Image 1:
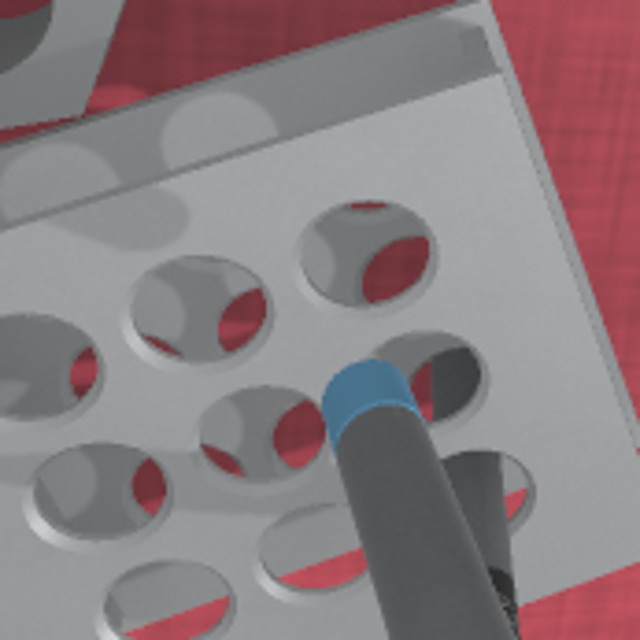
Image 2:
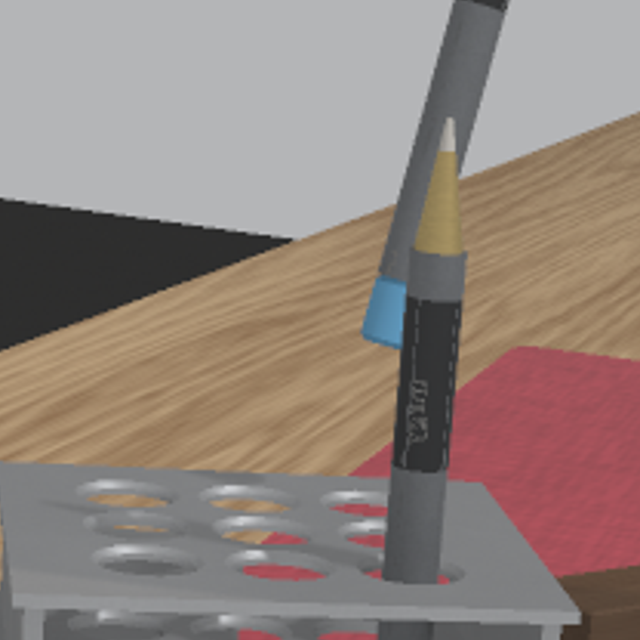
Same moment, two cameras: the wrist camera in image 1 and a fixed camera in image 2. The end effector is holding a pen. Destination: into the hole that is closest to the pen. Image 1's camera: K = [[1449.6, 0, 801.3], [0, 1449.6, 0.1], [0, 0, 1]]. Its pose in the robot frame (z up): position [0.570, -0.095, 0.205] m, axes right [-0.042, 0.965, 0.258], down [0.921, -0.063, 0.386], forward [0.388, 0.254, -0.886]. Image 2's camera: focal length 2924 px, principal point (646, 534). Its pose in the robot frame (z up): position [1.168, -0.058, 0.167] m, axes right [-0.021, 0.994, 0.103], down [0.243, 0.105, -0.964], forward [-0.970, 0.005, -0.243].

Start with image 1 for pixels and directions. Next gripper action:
Swing the pen's tail end 9.3 degrees to the left and 10.3 degrees further from the camera, pivoting on its leading end. Then slide it straight in.
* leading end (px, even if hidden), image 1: (364, 395)
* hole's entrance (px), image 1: (366, 260)
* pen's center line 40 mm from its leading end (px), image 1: (441, 610)
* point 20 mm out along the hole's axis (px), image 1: (364, 357)
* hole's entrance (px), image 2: (370, 503)
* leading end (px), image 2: (384, 345)
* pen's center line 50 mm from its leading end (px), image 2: (464, 62)
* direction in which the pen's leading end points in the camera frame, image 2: [-0.28, 0.96, 0.08]
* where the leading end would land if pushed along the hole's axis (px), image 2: (371, 502)
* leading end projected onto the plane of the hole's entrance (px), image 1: (366, 255)

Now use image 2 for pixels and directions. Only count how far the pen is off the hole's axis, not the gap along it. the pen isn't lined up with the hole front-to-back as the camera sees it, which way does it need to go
forward, toward the camera

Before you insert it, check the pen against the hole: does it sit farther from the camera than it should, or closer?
Farther
